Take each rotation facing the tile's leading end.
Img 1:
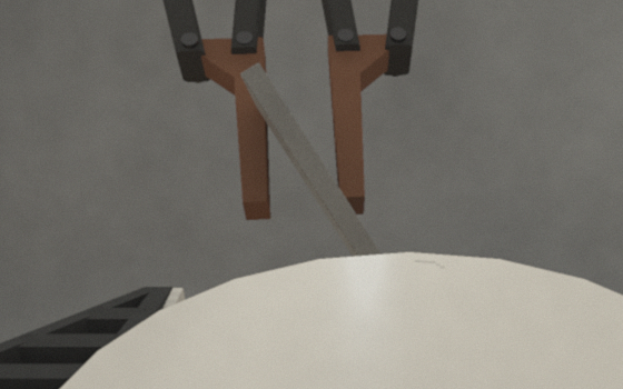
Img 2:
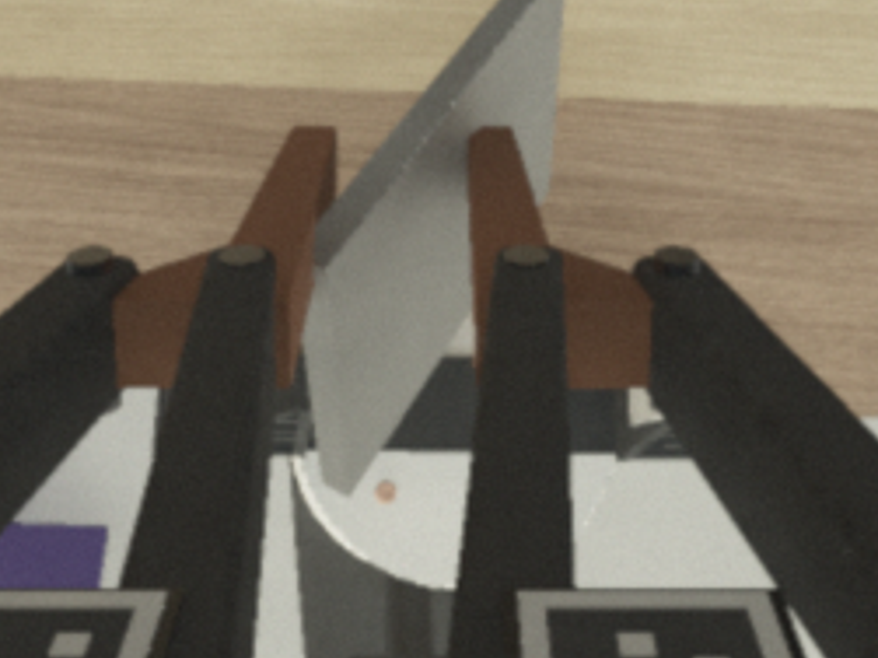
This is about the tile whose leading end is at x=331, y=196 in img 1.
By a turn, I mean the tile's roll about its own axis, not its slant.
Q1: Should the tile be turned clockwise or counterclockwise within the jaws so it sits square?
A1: Clockwise
